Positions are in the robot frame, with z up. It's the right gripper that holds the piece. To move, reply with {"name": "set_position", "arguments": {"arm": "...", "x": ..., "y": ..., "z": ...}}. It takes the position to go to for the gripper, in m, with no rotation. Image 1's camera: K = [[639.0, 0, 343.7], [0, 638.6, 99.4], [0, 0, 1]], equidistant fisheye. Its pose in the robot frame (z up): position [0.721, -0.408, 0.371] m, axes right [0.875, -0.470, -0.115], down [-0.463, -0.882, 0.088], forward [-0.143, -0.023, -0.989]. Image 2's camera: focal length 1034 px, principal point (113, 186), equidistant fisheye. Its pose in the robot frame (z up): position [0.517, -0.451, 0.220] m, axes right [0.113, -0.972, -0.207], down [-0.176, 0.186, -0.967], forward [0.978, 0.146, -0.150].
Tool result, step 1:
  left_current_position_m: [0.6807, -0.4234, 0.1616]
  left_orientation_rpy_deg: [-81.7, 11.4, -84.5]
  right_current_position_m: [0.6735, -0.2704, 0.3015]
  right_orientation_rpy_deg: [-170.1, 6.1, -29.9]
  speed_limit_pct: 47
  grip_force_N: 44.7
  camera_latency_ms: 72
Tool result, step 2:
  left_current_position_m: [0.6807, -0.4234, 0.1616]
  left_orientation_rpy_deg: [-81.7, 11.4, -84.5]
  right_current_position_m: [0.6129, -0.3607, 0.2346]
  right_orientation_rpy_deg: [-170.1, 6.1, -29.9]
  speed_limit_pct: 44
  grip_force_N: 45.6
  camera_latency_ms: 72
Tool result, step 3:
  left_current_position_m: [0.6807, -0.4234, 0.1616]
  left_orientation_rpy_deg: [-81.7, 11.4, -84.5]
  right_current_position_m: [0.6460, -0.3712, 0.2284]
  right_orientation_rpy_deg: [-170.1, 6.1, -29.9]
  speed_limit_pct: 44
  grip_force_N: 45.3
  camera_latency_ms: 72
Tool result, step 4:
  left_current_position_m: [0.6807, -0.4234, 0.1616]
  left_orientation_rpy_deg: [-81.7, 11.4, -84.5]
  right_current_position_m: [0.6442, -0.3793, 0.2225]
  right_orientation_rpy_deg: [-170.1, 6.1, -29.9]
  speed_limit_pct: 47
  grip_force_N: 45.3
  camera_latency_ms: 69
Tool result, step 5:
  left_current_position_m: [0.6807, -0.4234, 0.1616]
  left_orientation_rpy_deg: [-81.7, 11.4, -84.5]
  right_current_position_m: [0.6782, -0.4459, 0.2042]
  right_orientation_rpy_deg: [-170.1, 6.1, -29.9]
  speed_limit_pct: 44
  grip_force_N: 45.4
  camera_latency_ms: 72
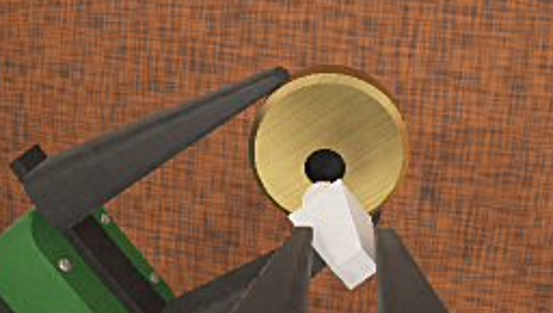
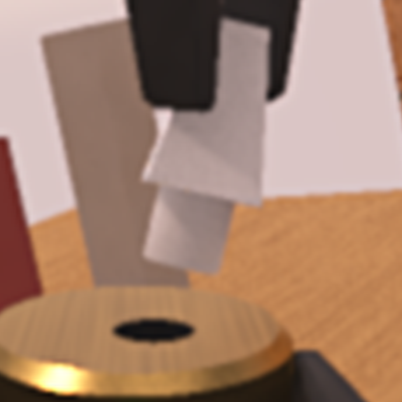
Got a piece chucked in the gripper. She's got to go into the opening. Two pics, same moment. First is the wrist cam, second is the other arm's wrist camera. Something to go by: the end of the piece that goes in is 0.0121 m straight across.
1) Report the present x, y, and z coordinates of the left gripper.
[0.6807, -0.4234, 0.1616]
